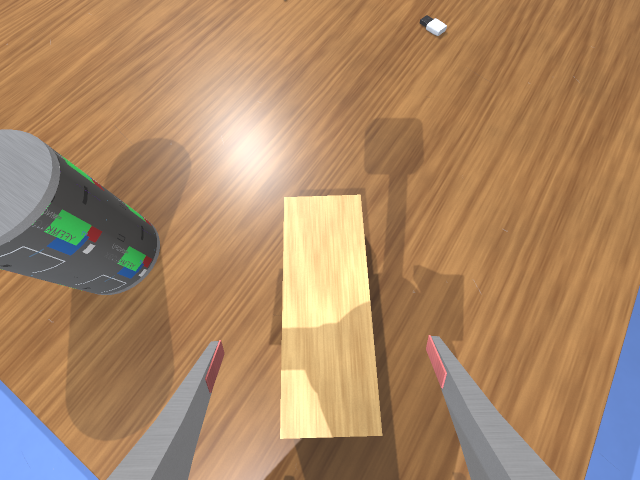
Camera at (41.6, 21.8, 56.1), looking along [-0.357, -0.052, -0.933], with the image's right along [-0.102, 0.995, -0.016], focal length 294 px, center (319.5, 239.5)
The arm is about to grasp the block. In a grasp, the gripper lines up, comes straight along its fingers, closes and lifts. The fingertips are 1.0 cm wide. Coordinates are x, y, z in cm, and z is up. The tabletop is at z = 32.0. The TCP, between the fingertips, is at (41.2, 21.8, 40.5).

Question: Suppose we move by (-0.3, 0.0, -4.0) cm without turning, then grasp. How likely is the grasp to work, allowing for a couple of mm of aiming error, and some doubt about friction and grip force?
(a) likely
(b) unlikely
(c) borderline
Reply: c
